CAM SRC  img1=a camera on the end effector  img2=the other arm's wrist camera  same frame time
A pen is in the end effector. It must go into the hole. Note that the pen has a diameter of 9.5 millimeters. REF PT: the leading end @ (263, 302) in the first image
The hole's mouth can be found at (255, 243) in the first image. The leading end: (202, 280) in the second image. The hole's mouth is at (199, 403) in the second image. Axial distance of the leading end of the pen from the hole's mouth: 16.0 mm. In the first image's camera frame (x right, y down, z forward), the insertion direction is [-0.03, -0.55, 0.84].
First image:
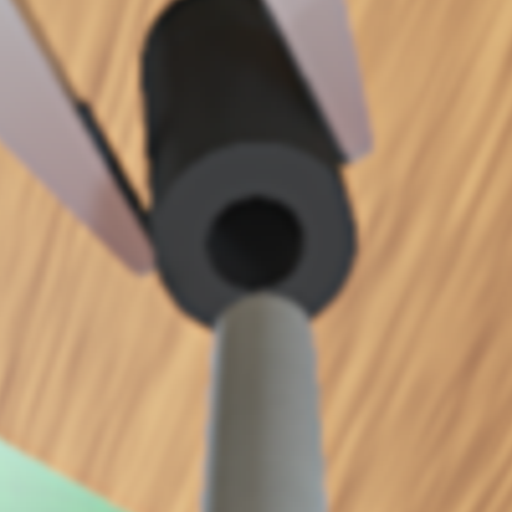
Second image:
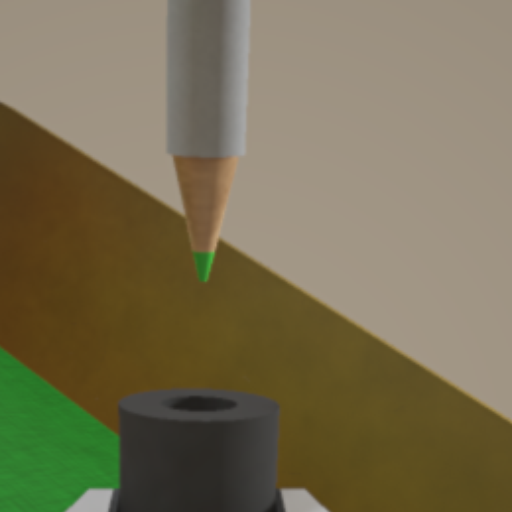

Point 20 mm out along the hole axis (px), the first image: (269, 319)
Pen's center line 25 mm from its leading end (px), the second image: (207, 67)
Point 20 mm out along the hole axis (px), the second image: (202, 248)
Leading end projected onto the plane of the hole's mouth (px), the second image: (200, 403)
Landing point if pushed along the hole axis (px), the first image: (253, 242)
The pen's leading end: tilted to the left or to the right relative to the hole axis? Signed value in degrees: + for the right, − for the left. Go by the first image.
3
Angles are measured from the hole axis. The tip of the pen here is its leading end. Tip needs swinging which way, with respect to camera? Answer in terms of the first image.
Toward the camera.
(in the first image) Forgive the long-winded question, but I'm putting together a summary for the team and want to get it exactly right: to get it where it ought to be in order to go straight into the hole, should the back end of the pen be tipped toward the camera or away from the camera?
Away
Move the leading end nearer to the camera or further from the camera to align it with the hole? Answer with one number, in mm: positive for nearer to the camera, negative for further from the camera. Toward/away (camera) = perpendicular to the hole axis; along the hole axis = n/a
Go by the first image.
0
